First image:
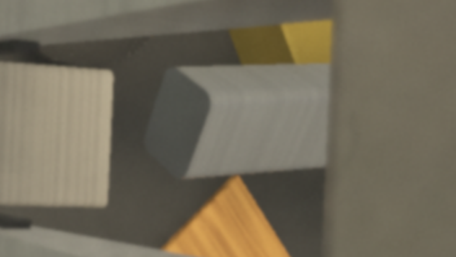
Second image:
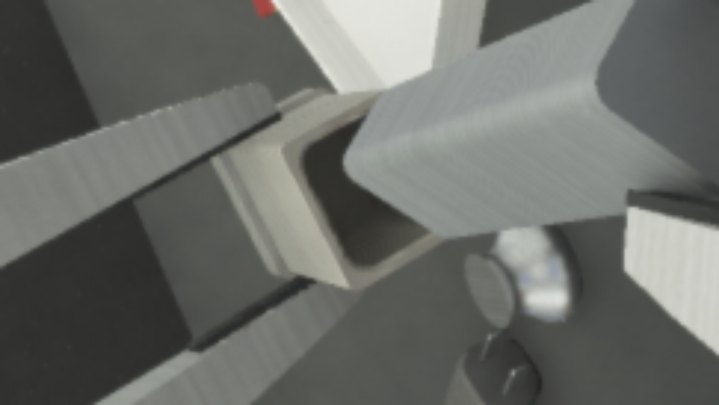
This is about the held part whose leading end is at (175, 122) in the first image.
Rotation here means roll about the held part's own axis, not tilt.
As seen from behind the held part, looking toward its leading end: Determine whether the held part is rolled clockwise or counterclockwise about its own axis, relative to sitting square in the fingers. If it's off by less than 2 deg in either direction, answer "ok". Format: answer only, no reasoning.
Clockwise
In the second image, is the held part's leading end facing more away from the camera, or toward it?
Away
